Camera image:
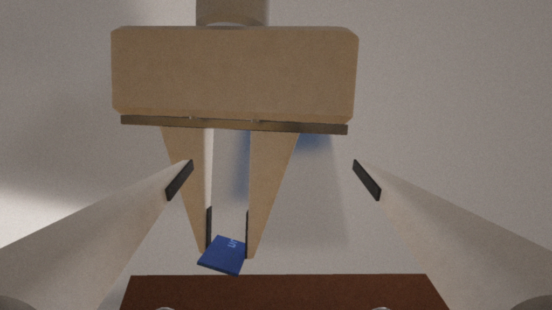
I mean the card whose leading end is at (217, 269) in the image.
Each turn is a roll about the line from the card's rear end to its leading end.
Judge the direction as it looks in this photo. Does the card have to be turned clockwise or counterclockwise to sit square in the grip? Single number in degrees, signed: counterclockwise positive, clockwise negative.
12
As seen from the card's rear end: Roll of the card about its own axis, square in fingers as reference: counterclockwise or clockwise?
counterclockwise
